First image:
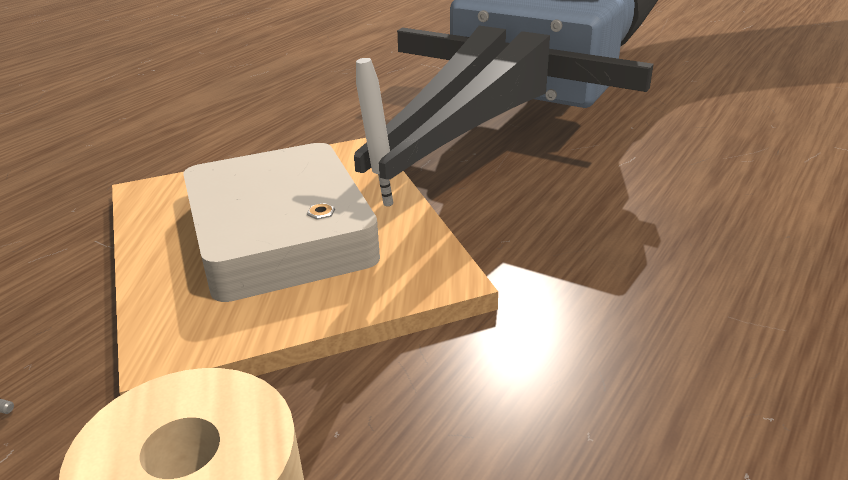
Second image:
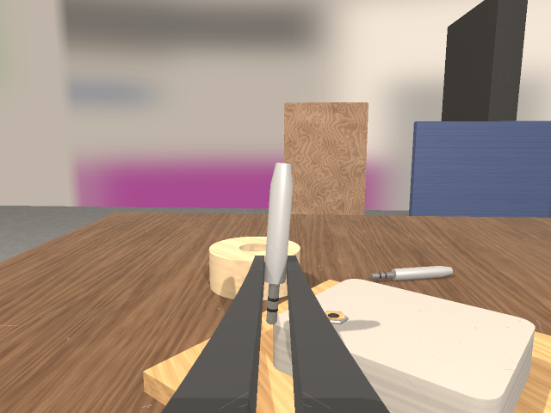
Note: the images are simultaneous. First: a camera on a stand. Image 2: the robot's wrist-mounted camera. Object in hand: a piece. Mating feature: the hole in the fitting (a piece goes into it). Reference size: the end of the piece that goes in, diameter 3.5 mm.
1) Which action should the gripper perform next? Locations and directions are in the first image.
Tilt the piece's upper end 5.3° right, pivoting on its tip. Shift the piece 23.4 mm left and 4.7 mm to the far side. Then guide it straight in.
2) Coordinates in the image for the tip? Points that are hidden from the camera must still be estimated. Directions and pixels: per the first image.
(388, 204)
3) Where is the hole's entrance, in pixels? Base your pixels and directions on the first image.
(320, 209)
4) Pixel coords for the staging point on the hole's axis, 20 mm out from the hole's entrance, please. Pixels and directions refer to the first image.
(314, 157)
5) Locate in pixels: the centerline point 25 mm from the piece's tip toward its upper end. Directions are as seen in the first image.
(377, 139)
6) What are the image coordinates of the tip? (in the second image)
(271, 323)
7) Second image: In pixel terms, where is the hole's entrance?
(333, 315)
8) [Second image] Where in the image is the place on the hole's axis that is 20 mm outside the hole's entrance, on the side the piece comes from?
(334, 260)
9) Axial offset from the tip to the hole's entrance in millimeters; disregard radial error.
2.2 mm
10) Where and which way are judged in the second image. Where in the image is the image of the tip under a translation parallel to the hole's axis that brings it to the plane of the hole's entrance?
(271, 329)
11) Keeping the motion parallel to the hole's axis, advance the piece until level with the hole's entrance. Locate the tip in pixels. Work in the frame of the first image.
(388, 210)
